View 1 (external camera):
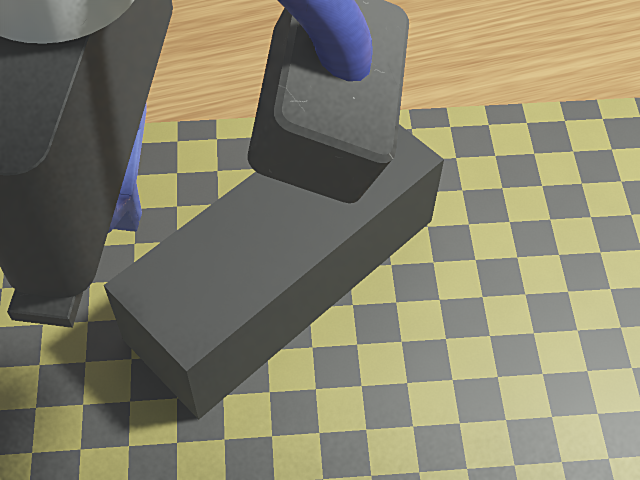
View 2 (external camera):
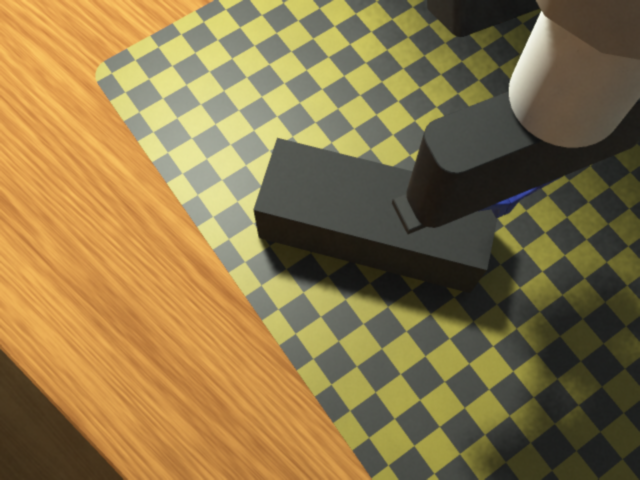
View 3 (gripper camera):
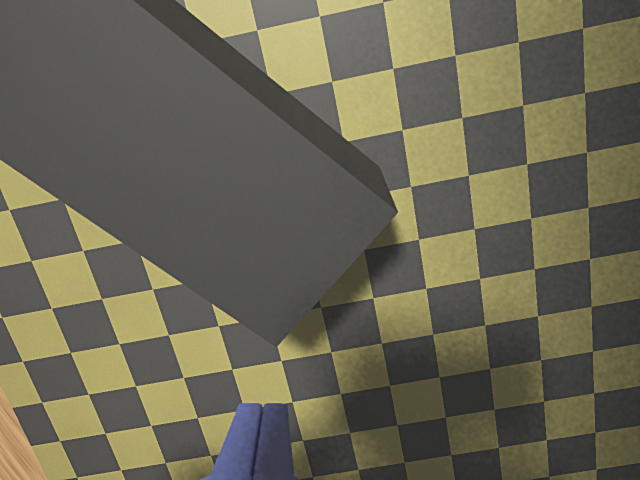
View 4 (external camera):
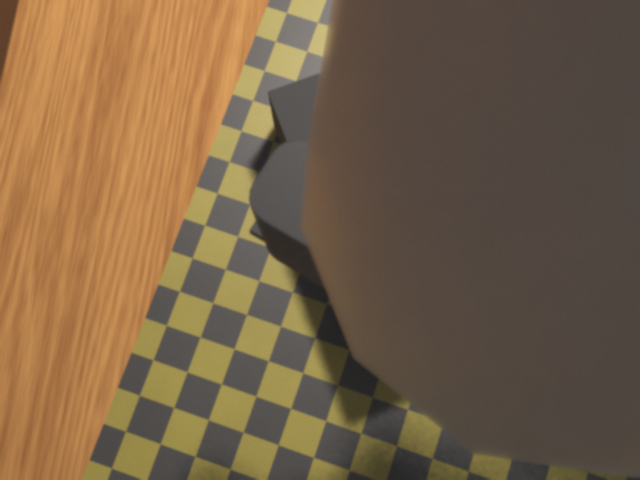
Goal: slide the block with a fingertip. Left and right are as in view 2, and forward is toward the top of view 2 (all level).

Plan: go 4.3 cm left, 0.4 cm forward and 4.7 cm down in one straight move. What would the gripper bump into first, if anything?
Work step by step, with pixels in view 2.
Path of the gripper's tip: [498, 207] to [407, 230]
Height above the table: 10.5 cm to 5.9 cm
Nothing is in the way.
Answer: Nothing
